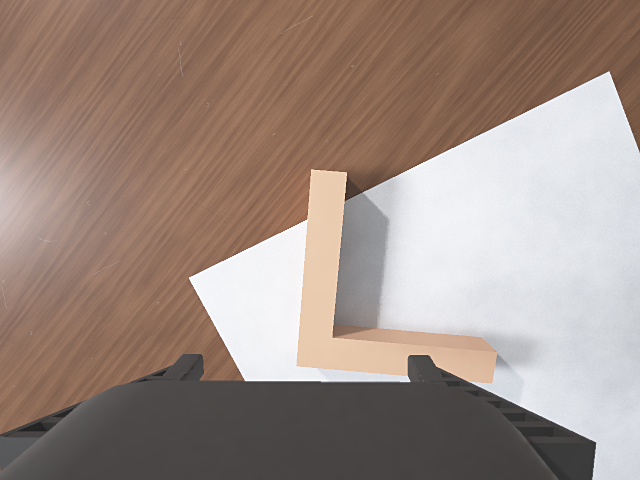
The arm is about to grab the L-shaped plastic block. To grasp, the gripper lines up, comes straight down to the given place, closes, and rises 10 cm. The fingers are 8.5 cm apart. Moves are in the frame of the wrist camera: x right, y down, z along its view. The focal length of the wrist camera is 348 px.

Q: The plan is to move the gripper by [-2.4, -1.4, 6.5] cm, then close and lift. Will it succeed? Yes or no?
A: Yes
